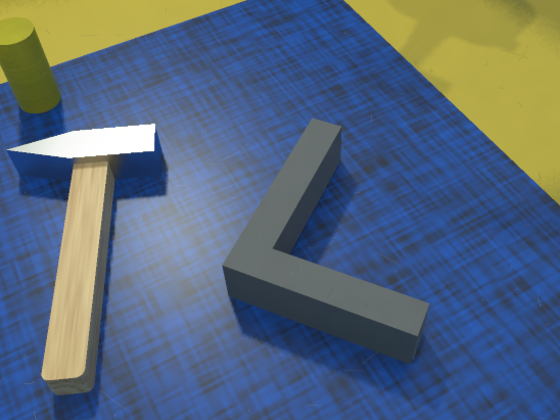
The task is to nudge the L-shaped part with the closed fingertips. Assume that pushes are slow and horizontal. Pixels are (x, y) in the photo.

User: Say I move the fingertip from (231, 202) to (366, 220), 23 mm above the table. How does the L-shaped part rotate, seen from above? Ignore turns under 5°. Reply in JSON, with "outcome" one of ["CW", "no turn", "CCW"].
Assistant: {"outcome": "CW"}
